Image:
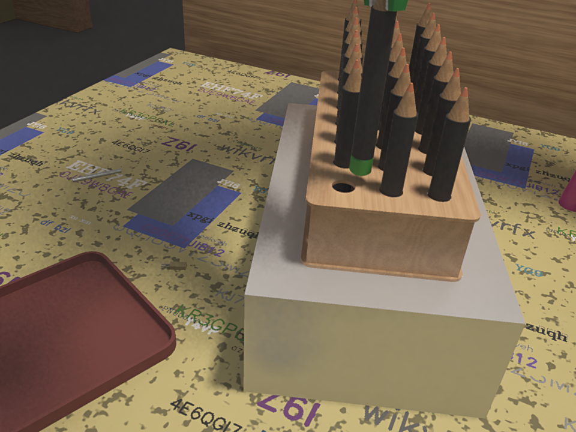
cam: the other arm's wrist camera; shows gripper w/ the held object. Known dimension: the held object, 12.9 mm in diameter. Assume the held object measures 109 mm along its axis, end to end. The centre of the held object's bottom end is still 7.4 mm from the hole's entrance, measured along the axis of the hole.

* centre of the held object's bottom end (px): (360, 171)
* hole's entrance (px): (343, 186)
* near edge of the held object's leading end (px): (359, 175)
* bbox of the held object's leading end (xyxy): [350, 166, 369, 176]
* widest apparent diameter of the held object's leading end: 19 px
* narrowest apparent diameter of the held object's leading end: 9 px
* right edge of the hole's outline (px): (355, 187)
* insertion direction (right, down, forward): [-0.05, 0.82, 0.58]
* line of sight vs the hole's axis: 58.4°
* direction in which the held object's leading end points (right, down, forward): [-0.05, 0.82, 0.58]
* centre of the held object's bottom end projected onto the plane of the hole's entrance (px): (358, 181)
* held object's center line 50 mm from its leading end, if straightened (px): (372, 90)
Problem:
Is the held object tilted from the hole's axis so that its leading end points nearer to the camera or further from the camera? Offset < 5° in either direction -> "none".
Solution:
none
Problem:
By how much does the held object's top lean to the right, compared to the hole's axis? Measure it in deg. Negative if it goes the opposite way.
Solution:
0.1
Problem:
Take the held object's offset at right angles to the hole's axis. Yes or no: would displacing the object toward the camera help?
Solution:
Yes
